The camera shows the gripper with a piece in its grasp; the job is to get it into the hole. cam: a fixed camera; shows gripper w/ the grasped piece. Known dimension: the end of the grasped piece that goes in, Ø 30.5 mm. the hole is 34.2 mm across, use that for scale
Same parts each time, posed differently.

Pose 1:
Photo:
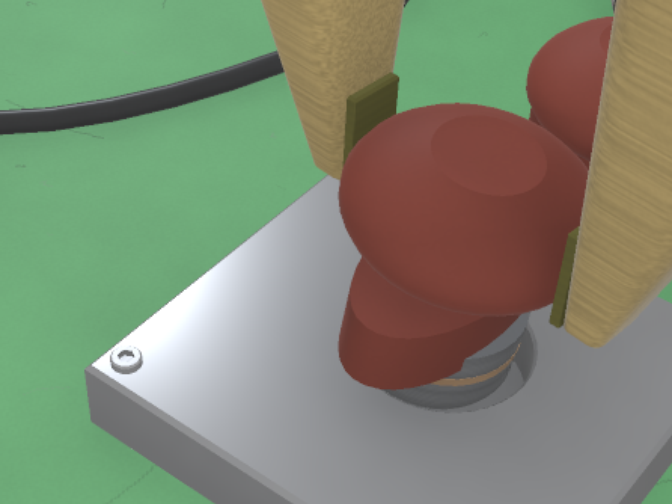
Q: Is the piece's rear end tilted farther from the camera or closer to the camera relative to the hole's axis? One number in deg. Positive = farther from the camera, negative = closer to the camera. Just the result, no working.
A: -2
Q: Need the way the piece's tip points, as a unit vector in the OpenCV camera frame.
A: [-0.15, 0.64, 0.75]

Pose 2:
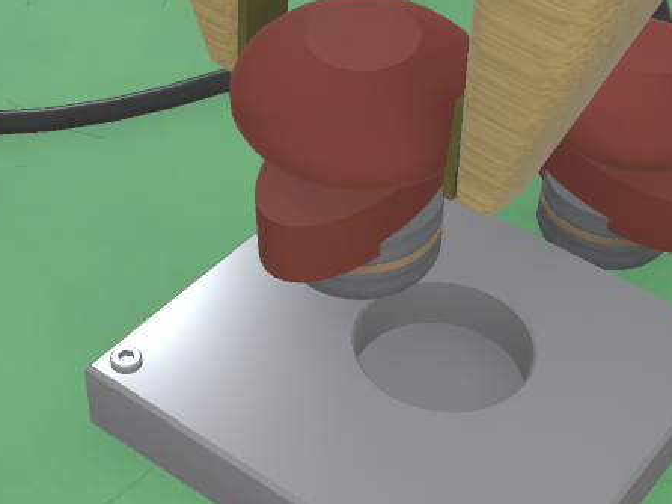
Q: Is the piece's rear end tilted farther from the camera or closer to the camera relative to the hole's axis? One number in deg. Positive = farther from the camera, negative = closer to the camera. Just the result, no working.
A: -3
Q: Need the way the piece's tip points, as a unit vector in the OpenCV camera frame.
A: [0.00, 0.66, 0.76]

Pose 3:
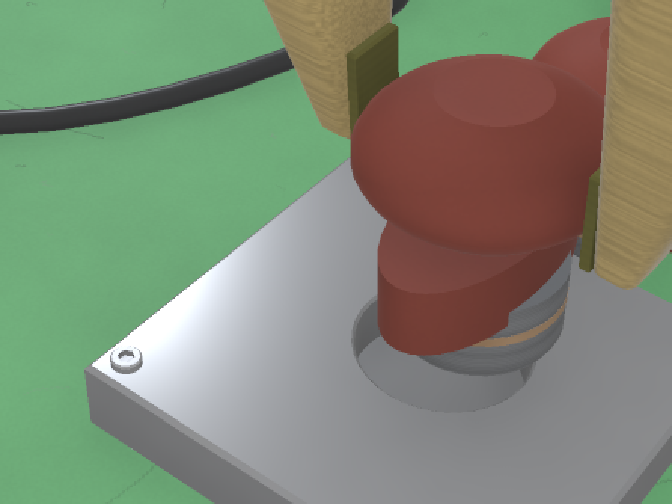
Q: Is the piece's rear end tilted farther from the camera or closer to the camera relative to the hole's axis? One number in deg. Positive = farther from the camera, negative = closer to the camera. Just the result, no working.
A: 1
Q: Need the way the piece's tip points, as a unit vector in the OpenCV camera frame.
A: [0.01, 0.72, 0.70]

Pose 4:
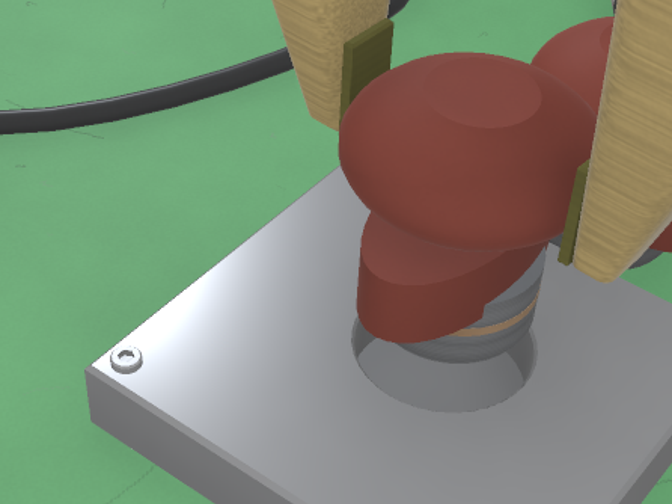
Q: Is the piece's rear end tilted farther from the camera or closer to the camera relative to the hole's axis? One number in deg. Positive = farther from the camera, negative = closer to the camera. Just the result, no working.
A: 0
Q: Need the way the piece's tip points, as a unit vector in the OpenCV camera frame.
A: [-0.05, 0.69, 0.72]

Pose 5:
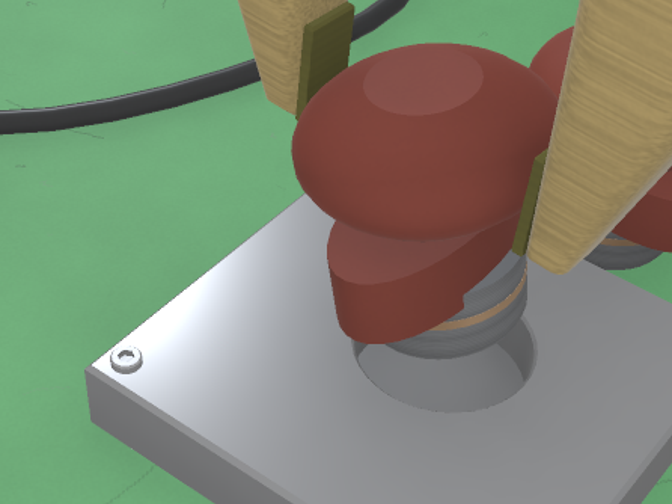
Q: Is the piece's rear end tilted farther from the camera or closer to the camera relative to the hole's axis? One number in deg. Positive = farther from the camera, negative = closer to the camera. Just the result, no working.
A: 0
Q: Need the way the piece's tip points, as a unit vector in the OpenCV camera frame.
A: [0.12, 0.71, 0.70]

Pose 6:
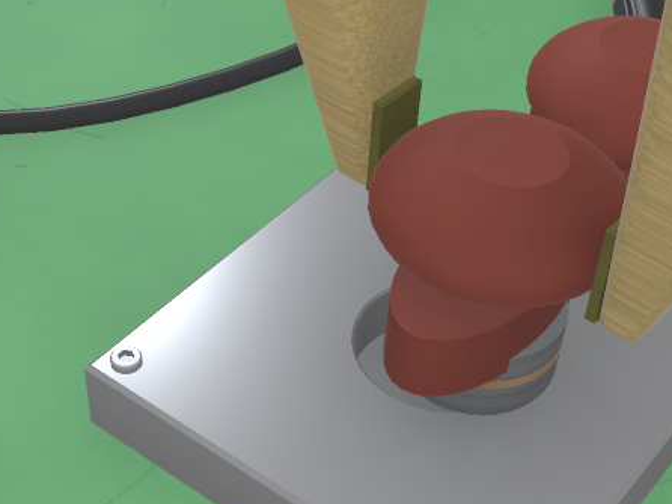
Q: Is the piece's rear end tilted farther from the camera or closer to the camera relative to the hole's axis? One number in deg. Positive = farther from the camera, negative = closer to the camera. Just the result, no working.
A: 1
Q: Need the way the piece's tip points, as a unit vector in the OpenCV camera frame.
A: [-0.06, 0.70, 0.71]

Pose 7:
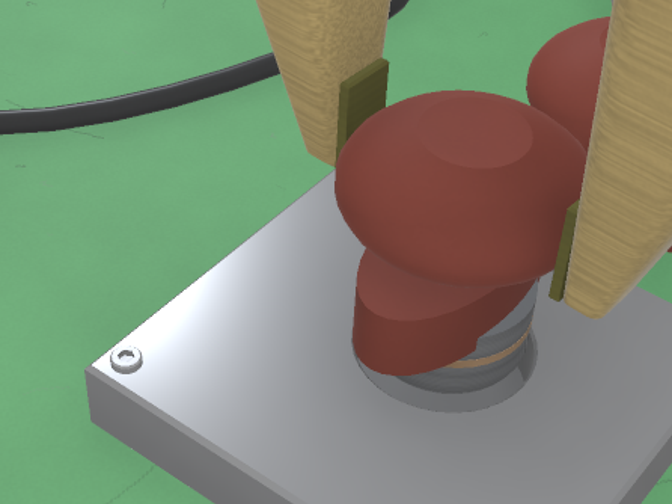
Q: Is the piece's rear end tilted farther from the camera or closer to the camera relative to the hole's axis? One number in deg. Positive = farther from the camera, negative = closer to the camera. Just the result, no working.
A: 0
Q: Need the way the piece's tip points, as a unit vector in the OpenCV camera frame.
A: [-0.05, 0.69, 0.72]

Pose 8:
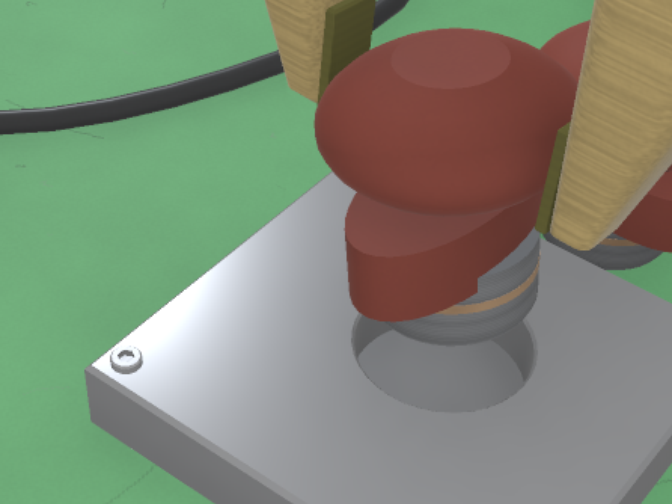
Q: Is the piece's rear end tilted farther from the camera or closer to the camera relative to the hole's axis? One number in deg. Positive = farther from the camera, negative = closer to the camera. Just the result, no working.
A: 4
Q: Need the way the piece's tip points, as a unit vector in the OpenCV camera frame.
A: [0.06, 0.75, 0.65]
